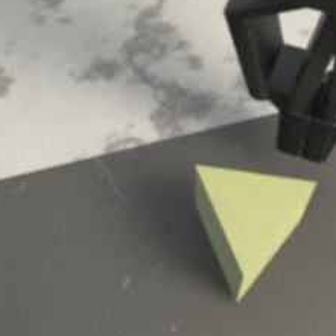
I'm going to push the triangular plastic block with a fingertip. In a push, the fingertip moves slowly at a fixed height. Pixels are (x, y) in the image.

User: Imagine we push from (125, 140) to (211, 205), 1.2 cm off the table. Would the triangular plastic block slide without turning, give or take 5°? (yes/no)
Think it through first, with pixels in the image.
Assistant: In the image, it goes mostly right.
The center of mass is at (247, 224). Projected to the push's height, it's at (246, 231).
The push's line passes through the center of mass.
Pushing right, through the center of mass, slides it with almost no turn.
Answer: yes
